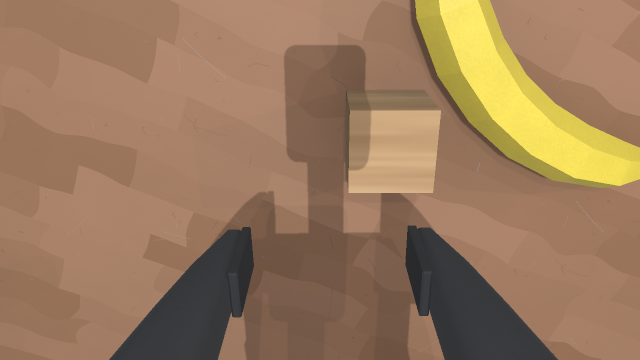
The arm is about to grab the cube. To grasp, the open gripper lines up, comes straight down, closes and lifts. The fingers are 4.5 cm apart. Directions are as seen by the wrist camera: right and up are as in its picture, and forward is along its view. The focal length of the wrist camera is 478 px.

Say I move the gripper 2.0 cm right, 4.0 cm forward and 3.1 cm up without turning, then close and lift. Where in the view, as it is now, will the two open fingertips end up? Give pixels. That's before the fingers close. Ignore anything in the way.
[321, 148] and [440, 147]

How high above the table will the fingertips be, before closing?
1.8 cm

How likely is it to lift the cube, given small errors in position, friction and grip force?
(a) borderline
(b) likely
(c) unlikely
b
